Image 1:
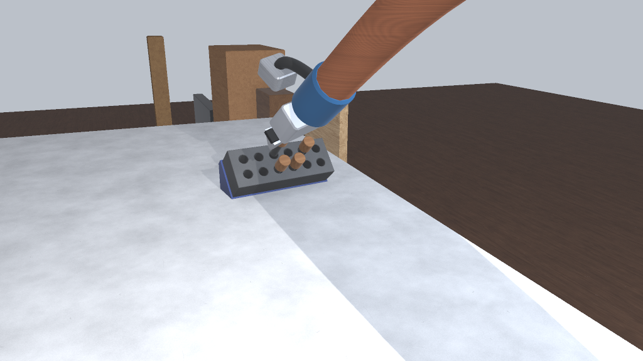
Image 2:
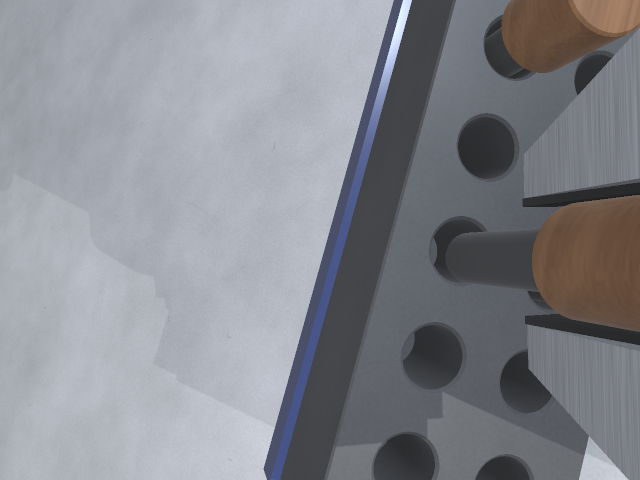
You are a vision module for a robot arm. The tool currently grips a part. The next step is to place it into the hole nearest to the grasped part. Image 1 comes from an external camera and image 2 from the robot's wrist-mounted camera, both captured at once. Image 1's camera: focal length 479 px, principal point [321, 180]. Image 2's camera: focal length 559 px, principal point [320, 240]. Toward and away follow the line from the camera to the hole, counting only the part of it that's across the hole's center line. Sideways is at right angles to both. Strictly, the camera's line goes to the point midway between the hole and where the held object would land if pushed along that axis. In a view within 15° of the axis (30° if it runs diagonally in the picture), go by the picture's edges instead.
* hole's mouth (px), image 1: [273, 154]
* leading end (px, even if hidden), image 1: [273, 153]
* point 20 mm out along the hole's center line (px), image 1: [278, 148]
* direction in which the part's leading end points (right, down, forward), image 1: [-0.38, 0.40, 0.83]
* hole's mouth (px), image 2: [461, 251]
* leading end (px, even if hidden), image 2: [466, 257]
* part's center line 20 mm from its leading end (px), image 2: [522, 259]
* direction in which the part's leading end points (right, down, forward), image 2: [-0.22, 0.02, 0.98]
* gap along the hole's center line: 2.9 mm
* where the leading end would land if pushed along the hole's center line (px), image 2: [459, 257]
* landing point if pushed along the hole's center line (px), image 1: [272, 154]
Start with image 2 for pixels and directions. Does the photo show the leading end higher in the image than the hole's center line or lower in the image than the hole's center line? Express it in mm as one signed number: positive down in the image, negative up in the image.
+1.4
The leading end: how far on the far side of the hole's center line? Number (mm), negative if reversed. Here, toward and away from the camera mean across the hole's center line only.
-0.5
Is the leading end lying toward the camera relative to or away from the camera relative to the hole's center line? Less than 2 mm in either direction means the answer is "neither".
neither
